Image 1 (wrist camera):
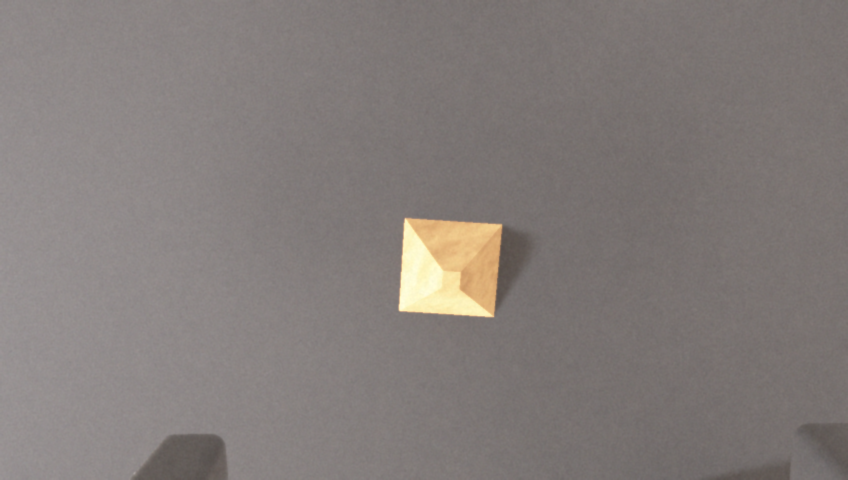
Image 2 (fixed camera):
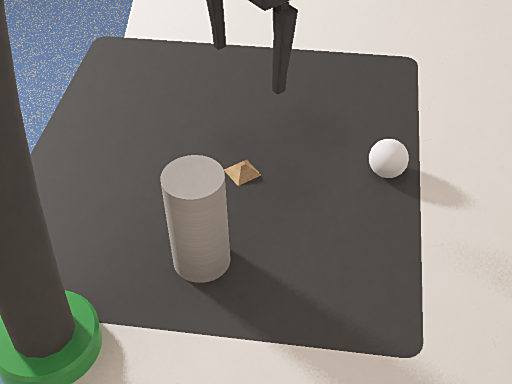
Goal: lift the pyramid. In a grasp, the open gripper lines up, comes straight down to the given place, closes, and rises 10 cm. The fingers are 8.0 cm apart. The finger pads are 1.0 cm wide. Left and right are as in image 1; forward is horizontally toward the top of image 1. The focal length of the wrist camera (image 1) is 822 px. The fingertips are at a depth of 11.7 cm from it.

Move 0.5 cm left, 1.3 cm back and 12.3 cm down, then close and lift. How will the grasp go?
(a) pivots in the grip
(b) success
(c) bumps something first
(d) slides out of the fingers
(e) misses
d
